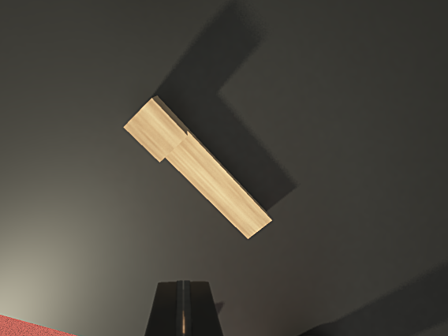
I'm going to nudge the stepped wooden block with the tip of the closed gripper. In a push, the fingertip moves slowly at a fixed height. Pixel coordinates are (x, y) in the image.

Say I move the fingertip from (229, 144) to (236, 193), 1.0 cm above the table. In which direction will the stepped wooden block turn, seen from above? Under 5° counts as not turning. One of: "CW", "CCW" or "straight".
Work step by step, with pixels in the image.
In the image, it goes mostly down.
The center of mass is at (195, 162).
The push's line passes right of the center of mass.
Pushing down, right of the center of mass, turns it clockwise.
Answer: CW
